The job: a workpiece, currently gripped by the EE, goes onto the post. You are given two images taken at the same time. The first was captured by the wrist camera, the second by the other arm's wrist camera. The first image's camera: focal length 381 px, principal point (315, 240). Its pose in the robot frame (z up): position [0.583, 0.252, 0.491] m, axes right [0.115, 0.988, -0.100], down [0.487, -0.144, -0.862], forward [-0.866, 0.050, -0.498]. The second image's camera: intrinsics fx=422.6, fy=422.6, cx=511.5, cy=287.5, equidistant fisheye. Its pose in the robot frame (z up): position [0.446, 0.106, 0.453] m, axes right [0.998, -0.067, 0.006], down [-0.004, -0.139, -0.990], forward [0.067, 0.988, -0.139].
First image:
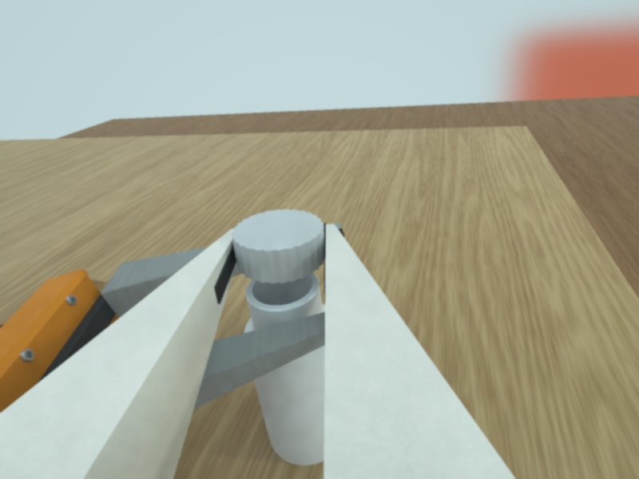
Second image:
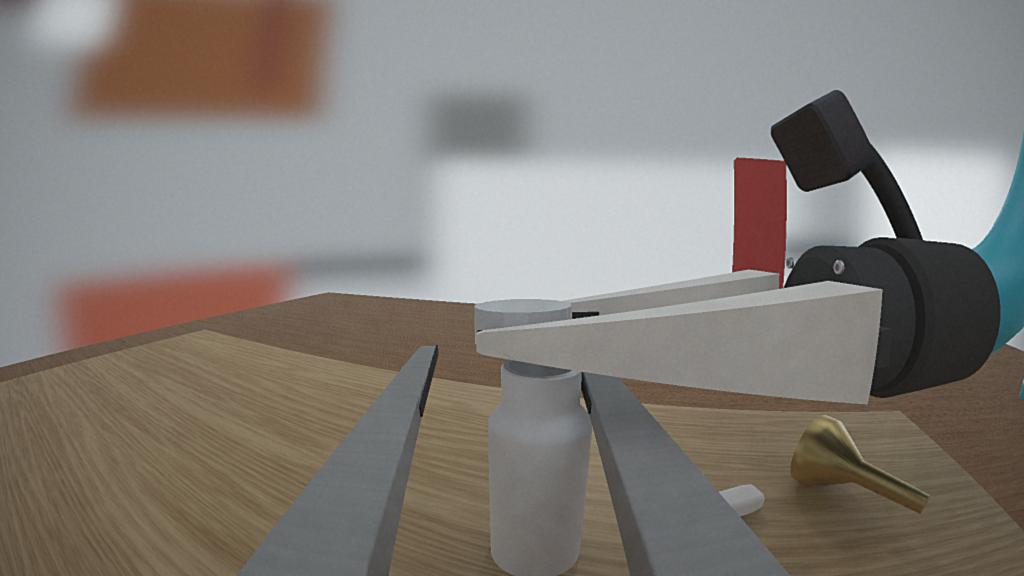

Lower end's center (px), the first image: (281, 258)
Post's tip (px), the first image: (282, 285)
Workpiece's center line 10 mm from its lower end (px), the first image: (278, 234)
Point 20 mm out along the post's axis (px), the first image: (274, 239)
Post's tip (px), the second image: (541, 365)
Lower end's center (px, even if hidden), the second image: (523, 342)
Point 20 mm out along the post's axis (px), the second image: (543, 308)
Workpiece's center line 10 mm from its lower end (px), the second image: (523, 313)
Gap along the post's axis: 8.1 mm
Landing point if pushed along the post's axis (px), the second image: (523, 364)
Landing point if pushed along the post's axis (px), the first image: (284, 275)
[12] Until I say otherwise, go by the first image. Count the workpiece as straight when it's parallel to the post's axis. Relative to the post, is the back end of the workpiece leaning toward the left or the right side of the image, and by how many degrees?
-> Toward the right side, 2 degrees
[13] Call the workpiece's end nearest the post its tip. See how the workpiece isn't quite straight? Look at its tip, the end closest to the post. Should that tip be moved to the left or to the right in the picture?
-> Right
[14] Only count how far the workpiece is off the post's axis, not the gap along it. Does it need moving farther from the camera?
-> No.
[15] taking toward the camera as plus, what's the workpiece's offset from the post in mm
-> -6.3 mm
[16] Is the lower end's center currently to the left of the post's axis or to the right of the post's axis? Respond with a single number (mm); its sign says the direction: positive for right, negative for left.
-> +1.5
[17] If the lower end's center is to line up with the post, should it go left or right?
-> Left
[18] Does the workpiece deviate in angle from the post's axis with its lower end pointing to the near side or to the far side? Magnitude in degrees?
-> Near side, 1 degree
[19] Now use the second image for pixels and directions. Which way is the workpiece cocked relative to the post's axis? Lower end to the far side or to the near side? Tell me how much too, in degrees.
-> Near side, 2 degrees
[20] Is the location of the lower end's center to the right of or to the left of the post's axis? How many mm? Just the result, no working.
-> Left, 6.4 mm
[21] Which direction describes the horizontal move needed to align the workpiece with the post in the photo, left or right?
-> Right
